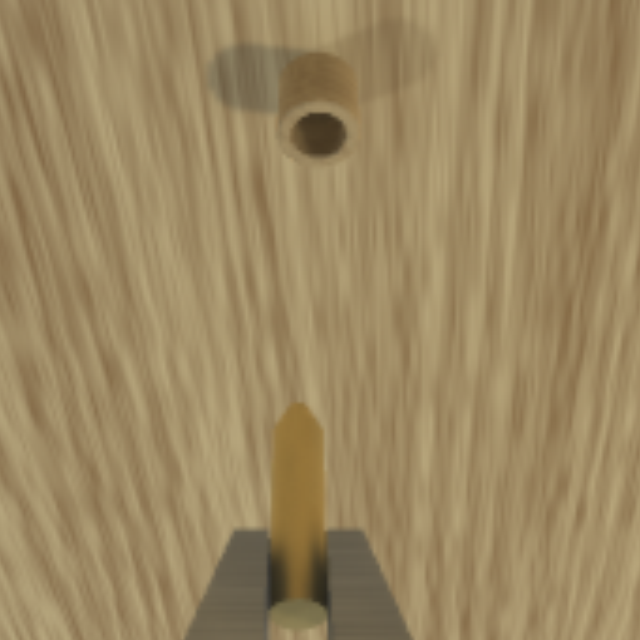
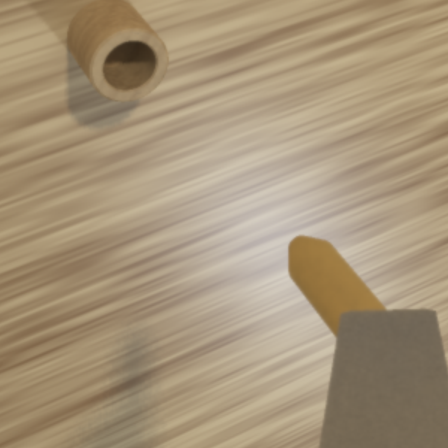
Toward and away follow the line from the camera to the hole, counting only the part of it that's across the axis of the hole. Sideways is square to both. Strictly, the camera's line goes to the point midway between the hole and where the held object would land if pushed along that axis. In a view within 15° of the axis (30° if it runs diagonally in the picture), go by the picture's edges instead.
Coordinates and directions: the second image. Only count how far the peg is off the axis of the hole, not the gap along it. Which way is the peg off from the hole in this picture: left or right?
right
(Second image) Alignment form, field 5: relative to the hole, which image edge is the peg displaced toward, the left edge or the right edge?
Right edge
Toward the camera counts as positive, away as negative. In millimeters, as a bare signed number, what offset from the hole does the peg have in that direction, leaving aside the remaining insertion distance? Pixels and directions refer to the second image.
-5
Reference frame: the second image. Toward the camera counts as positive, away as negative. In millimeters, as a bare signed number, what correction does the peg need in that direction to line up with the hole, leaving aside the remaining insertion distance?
5
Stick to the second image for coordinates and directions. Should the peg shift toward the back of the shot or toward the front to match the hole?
Toward the front
